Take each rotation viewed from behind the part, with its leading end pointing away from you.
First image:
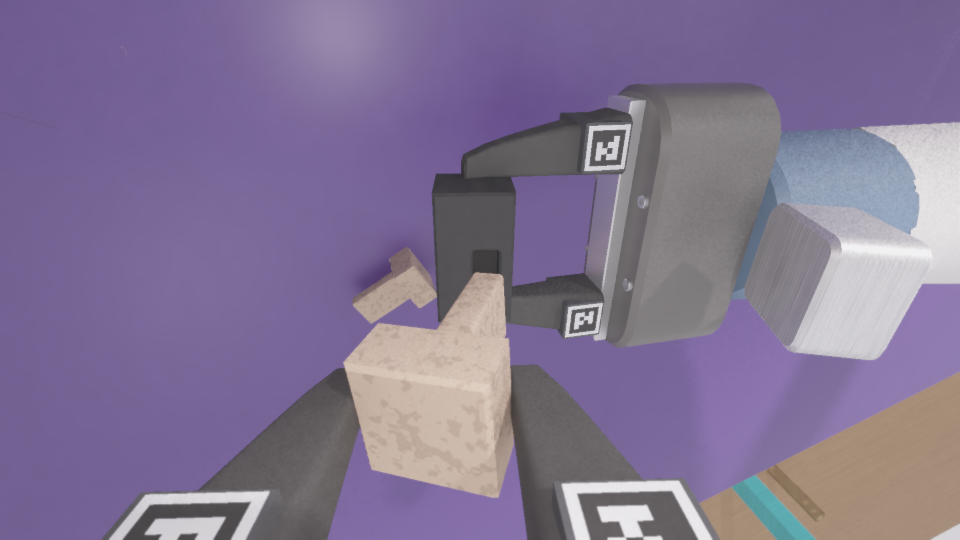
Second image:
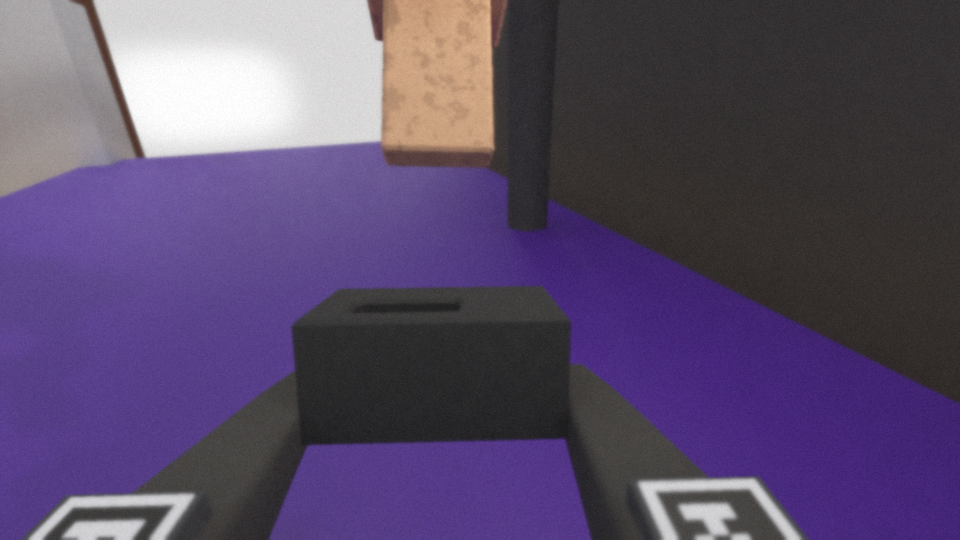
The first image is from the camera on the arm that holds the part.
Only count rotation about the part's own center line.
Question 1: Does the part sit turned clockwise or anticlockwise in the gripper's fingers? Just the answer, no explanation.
Anticlockwise

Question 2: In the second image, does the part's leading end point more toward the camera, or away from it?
Toward

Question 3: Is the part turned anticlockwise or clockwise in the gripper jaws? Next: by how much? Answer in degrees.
Anticlockwise, 4°

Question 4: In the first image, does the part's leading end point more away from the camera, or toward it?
Away
